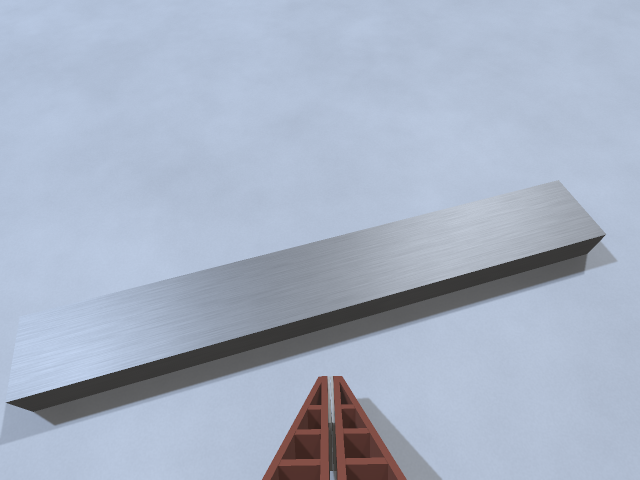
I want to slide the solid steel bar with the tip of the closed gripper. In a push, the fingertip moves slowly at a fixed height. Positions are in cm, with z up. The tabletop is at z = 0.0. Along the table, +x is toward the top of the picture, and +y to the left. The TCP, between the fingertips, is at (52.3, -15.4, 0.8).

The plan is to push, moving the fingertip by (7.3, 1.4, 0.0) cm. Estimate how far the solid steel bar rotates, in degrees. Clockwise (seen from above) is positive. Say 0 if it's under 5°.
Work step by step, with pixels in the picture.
The push goes from (330, 397) to (297, 228).
In the picture, it goes mostly up.
The center of mass is at (326, 282).
The push's line passes left of the center of mass.
Pushing up, left of the center of mass, turns it clockwise.
Answer: 25
